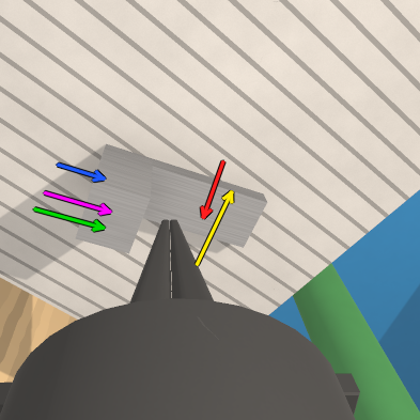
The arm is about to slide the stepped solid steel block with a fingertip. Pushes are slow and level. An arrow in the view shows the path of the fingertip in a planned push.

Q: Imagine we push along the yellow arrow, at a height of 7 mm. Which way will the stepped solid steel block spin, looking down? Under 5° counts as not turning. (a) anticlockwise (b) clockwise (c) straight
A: a
